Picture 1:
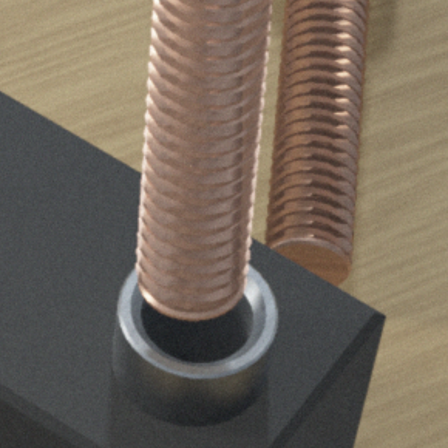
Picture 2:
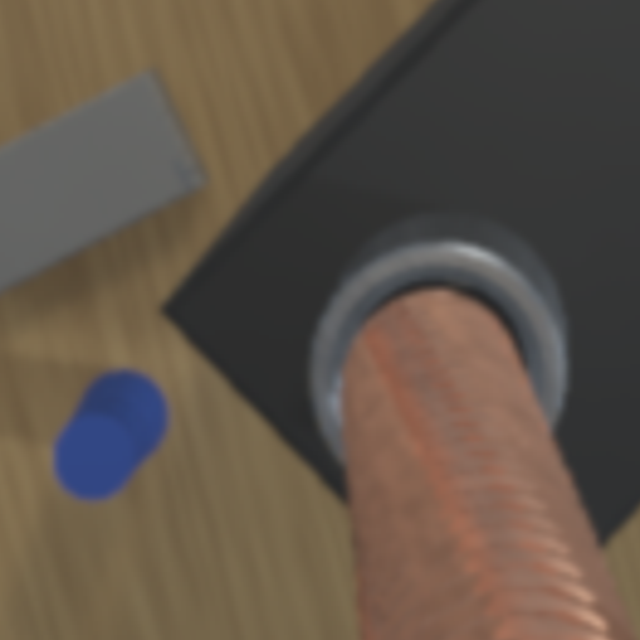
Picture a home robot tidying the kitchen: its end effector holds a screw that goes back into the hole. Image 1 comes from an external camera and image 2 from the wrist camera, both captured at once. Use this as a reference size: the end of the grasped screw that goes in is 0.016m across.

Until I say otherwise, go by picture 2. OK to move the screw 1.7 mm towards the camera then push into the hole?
Not yet. That move goes the wrong way. Tilt the screw's tail end 8 deg left and 2 deg away from the camera, pivoting on its tip. Shift the screw 1.7 mm away from the camera. Then slide it straight in.
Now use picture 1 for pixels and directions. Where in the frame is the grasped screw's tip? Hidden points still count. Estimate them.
[190, 282]
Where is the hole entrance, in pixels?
[198, 309]
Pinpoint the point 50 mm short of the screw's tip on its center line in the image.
[211, 24]
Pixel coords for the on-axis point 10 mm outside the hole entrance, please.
[204, 270]
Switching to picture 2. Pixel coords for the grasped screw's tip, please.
[429, 380]
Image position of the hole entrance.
[436, 376]
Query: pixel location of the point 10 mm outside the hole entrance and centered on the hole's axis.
[428, 412]
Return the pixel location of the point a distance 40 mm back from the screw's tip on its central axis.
[475, 569]
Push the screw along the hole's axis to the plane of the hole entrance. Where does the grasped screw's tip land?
[435, 355]
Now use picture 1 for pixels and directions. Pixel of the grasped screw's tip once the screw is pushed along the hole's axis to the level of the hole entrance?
[186, 311]
